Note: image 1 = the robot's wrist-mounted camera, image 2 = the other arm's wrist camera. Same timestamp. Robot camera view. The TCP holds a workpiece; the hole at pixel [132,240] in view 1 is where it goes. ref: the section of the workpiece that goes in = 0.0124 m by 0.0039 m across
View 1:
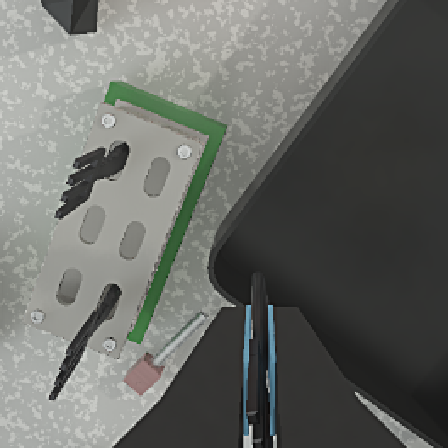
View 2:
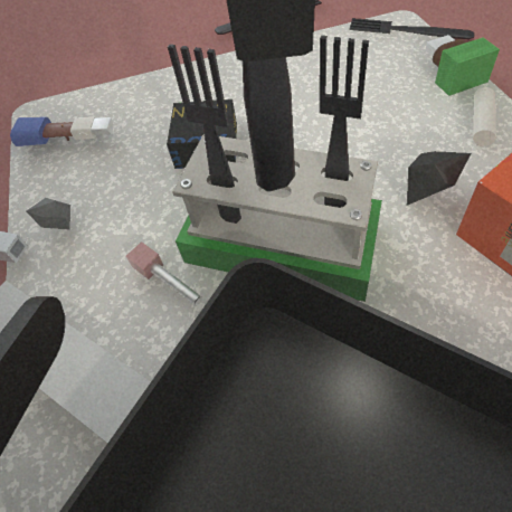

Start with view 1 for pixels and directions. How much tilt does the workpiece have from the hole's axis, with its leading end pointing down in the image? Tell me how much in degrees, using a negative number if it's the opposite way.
0
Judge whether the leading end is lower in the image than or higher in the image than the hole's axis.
lower
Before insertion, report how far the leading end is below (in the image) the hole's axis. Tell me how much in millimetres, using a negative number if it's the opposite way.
1.1
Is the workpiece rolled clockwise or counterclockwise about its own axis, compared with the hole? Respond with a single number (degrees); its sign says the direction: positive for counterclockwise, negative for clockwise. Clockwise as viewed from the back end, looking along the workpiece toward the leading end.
33
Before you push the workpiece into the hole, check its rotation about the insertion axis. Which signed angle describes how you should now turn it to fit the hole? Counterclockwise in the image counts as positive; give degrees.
-33°
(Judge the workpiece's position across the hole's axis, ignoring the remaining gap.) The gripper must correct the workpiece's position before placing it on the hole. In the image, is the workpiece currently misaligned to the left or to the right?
To the right
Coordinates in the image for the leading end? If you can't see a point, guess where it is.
(260, 286)
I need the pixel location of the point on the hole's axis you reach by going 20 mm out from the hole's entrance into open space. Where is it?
(123, 252)
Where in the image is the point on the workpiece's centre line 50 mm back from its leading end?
(260, 340)
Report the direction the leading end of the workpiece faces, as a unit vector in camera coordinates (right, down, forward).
[0.00, -0.22, 0.98]
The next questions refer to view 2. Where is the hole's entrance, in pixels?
(275, 189)
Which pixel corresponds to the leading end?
(276, 186)
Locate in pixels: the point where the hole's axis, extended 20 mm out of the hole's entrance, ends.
(272, 162)
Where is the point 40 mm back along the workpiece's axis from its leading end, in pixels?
(266, 83)
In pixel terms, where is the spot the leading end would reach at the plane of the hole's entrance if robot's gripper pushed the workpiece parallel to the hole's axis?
(286, 284)
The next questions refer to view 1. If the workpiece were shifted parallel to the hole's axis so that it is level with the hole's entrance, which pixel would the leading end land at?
(260, 243)
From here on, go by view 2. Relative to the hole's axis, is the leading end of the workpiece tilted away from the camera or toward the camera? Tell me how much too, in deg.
0°
